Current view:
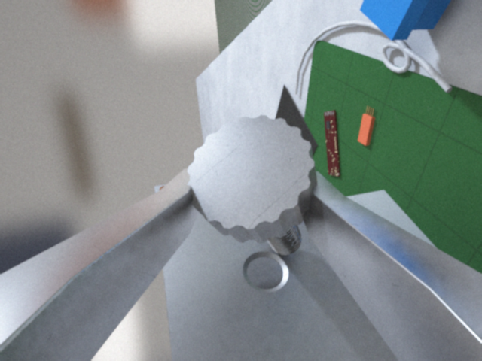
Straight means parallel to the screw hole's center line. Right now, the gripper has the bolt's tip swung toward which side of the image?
Right

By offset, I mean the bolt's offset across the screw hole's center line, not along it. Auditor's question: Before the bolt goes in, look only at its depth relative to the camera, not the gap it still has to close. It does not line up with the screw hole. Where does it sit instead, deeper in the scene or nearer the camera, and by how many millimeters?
Deeper in the scene, 16.4 mm

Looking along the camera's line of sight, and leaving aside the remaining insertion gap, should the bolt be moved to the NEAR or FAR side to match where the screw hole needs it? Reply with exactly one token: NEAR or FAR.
NEAR

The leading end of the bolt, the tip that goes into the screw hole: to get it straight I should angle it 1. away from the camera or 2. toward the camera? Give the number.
2

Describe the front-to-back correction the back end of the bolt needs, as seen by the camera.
Leaning away from the camera

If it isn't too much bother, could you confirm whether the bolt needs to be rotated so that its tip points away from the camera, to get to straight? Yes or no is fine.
No

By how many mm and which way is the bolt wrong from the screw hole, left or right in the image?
6.2 mm right

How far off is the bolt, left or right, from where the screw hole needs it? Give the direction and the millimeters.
6.2 mm right

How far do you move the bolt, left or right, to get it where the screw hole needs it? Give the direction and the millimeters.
6.2 mm left
